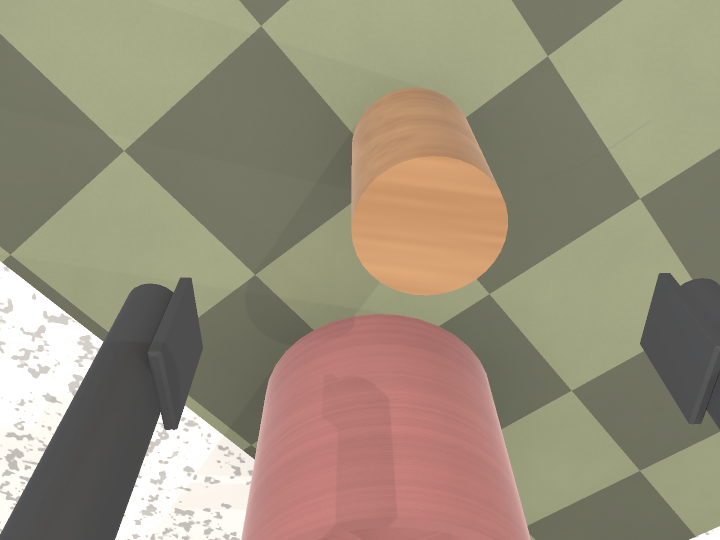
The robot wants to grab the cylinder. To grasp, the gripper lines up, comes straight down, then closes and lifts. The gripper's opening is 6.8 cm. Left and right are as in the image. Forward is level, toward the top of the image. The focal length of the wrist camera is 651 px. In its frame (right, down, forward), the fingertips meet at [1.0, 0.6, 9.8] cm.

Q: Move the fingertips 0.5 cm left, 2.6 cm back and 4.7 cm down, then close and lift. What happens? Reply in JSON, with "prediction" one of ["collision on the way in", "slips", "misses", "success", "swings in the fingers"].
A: {"prediction": "misses"}
